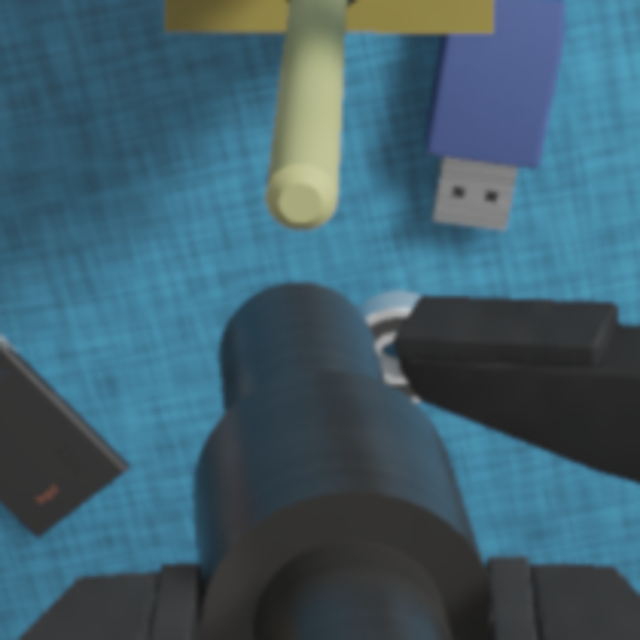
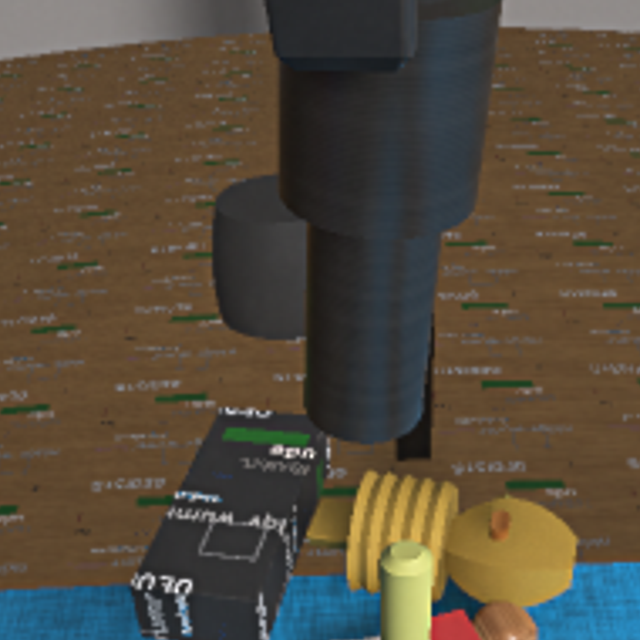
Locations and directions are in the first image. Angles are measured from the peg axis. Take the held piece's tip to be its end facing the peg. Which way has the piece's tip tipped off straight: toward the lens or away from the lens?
Away from the lens, by 6°.

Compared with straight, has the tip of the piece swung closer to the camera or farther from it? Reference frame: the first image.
farther

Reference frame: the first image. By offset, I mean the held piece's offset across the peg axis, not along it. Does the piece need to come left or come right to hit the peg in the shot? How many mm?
Left, 0.6 mm

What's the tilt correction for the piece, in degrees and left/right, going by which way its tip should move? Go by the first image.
6° right

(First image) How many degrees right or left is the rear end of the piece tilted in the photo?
6° right.

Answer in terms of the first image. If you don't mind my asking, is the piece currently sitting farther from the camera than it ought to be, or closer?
farther
